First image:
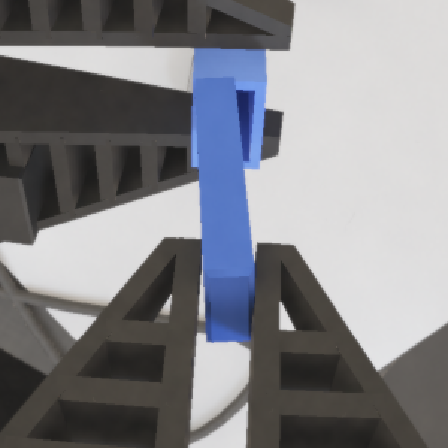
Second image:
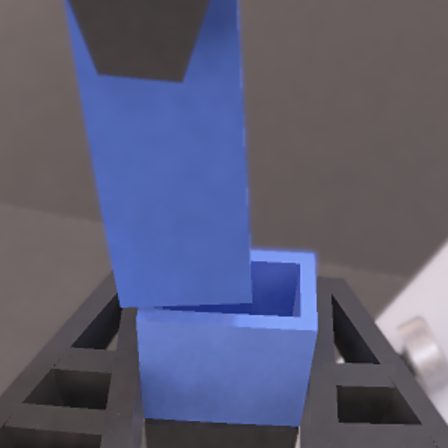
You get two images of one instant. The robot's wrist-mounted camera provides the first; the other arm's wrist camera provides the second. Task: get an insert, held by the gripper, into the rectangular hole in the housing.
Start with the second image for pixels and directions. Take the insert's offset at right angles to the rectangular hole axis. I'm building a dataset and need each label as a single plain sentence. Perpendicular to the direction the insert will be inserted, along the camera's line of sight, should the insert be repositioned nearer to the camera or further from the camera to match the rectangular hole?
It should be repositioned further from the camera.
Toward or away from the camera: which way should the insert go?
Away from the camera
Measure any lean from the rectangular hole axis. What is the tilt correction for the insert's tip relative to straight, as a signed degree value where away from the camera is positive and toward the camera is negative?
+4°
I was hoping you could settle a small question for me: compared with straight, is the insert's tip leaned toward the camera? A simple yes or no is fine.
Yes
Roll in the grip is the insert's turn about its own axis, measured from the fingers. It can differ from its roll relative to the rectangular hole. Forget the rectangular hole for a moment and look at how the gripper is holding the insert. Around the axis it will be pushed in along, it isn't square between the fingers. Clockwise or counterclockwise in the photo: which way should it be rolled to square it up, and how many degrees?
clockwise, 3 degrees
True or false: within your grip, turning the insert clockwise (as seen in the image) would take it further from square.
False
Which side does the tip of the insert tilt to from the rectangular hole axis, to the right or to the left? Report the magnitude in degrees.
right, 5 degrees
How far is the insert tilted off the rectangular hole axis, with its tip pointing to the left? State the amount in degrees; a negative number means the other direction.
-5
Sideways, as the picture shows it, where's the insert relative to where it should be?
Too far left
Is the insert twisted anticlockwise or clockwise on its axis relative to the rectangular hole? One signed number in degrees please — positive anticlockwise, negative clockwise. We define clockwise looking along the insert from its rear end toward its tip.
2
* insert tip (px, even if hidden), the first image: (215, 111)
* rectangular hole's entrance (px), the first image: (227, 126)
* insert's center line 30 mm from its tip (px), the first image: (227, 276)
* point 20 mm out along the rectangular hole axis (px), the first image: (226, 237)
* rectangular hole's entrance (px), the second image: (229, 285)
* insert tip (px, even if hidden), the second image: (187, 289)
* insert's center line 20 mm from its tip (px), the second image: (166, 108)
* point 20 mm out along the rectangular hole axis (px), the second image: (238, 117)
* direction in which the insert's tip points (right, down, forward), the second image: [0.04, 0.77, 0.63]
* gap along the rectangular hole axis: 1.2 mm
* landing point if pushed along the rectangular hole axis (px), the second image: (187, 297)
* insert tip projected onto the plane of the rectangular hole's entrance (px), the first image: (215, 105)
